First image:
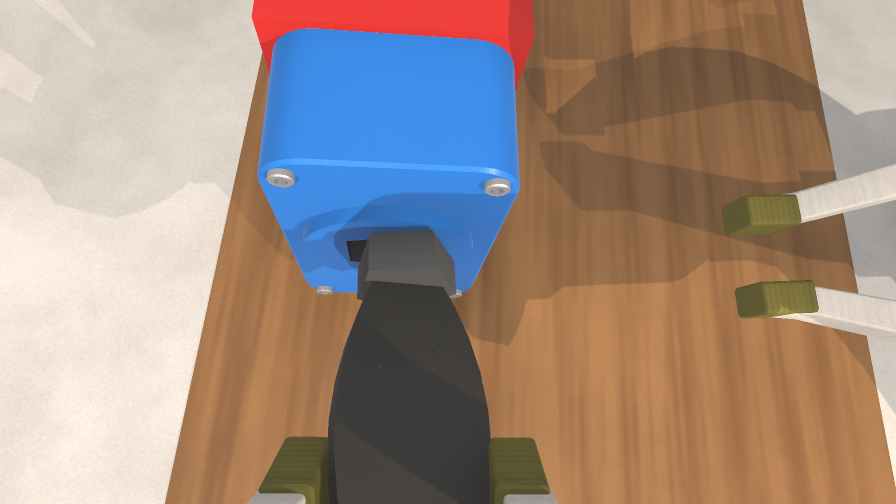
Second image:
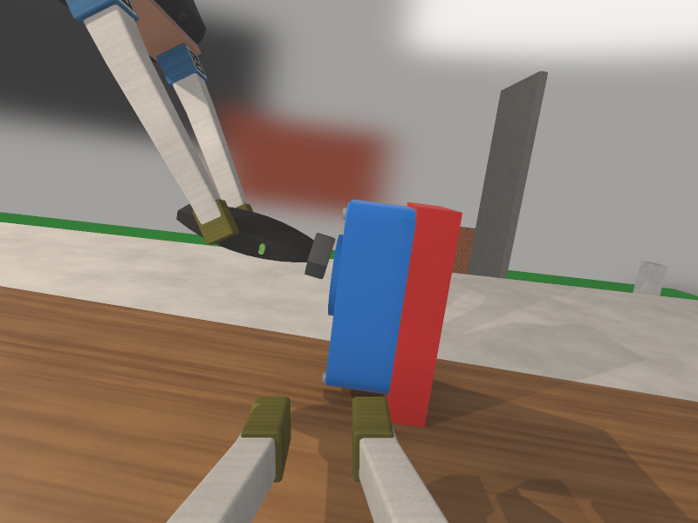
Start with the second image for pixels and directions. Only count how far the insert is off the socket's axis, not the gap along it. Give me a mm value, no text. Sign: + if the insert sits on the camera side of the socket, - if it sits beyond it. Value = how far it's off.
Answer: 5.7

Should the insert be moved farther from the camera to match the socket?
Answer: Yes

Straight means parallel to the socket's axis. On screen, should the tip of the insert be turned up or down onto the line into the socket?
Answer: up

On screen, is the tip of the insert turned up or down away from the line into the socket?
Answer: down

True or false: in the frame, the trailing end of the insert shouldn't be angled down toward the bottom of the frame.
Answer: False

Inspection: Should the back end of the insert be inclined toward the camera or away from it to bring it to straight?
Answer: The back end should be inclined 4° away from the camera.

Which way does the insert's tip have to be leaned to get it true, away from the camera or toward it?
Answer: Toward

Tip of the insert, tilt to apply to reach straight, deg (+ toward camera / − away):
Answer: 4°

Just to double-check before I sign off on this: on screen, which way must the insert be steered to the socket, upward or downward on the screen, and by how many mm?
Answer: Downward, 8.6 mm
